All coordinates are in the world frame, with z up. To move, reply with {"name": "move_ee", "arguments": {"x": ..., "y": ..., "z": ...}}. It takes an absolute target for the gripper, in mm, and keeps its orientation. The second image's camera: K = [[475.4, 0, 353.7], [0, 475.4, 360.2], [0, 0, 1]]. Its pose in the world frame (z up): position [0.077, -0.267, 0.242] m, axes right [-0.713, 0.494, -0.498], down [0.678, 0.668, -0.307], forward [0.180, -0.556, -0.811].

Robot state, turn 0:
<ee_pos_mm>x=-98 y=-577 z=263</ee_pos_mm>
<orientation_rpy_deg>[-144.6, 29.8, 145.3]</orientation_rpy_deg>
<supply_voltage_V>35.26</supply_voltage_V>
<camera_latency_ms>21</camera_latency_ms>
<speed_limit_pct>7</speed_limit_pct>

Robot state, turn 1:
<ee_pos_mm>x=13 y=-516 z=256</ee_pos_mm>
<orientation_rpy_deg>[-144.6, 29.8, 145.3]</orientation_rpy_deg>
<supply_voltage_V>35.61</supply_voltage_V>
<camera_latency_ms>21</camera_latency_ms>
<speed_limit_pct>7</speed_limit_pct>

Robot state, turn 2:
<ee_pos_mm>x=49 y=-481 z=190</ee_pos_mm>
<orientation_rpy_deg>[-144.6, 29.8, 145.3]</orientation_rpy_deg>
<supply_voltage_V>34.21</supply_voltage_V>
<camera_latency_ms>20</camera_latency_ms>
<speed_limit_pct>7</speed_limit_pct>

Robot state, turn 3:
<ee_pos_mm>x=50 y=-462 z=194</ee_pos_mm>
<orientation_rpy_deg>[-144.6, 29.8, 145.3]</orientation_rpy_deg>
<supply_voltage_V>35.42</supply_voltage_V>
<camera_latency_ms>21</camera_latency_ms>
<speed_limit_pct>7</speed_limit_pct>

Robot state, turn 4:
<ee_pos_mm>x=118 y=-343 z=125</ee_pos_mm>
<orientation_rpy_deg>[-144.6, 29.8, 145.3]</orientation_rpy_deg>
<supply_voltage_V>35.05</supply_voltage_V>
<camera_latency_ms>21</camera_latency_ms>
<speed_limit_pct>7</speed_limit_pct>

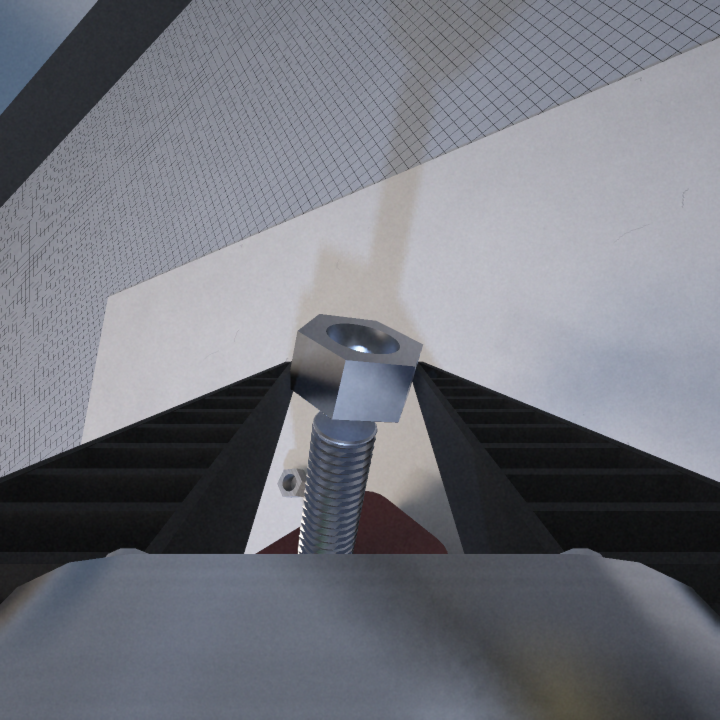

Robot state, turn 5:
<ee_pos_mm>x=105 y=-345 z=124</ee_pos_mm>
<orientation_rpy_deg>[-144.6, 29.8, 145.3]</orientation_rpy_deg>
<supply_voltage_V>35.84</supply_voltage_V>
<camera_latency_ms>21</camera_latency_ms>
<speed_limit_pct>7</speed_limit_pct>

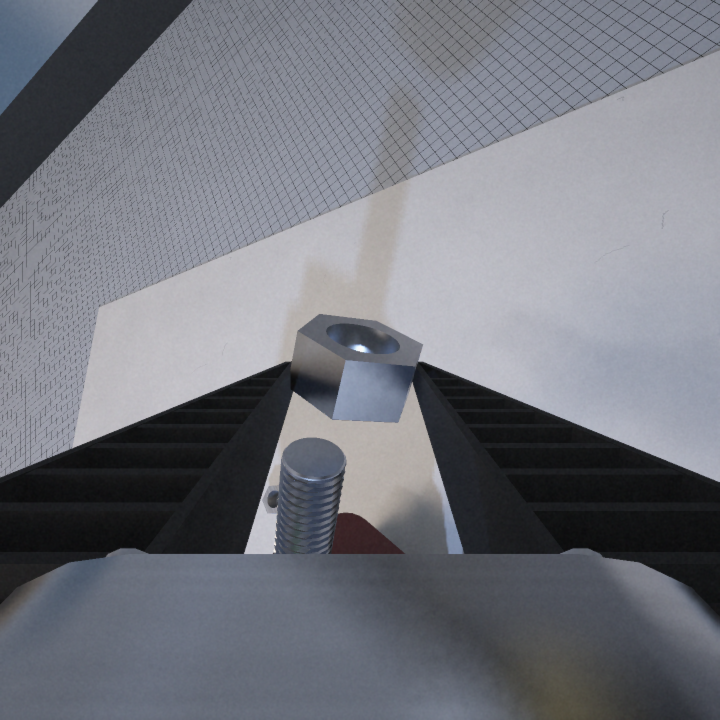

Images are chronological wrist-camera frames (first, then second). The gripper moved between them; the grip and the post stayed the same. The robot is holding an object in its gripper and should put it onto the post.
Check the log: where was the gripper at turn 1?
x=13 y=-516 z=256
